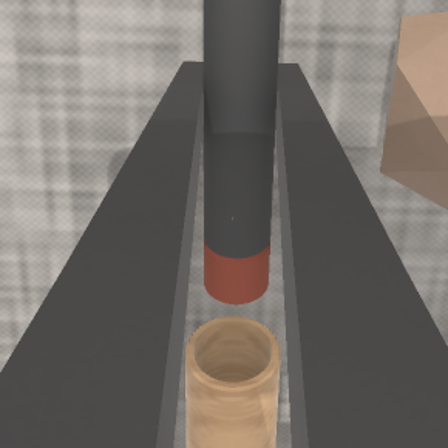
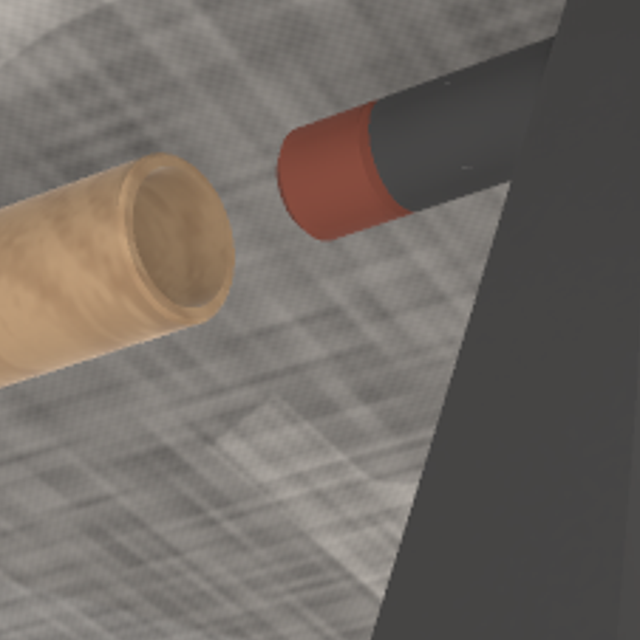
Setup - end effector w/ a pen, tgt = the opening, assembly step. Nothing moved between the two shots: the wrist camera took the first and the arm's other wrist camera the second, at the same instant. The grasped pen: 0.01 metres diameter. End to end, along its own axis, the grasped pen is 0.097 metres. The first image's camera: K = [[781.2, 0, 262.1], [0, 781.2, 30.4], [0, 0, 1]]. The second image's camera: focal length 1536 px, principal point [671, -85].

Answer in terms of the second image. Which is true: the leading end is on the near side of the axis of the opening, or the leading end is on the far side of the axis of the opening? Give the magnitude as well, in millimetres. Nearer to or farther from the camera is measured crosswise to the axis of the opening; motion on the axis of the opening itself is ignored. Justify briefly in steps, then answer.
The second image: leading end at [305, 187], opening at [182, 236]
The first image: leading end at [236, 285], opening at [233, 349]
Let g be the gap along the axis, d the offset away from the second image's camera, and s the offset downward in the second image
s ≈ -0.5 mm
In the second image it looks 10.5 mm out along the axis: 0.81 g + 0.58 d = 10.5
In the first image it looks 0.3 mm across the axis (right is positive): 0.65 d + 0.76 s = 0.3
Solving: g = 12.2 mm, d = 1.0 mm
Answer: 1.0 mm to the far side

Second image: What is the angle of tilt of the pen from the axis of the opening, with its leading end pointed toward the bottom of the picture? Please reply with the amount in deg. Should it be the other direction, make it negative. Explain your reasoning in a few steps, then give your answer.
Leading end at [305, 187]
20 mm back along its center line: [511, 116]
If it were straight, that would be at [511, 116]
The difference has a component of 0.3 px toward the top of the picture
At about 12.27 px/mm, that's 0.3 / 12.27 = 0.0 mm
Its rear end leans asin(0.0 / 20) = 0° that way
Answer: 0
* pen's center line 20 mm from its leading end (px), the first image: [238, 178]
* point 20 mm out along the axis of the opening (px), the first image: [235, 250]
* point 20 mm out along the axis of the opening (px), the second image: [379, 168]
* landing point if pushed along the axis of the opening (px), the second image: [187, 227]
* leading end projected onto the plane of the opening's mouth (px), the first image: [234, 344]

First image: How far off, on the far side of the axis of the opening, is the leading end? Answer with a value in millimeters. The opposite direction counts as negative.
+1.1

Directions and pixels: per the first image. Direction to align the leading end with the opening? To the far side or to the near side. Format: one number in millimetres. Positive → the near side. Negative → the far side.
+1.1
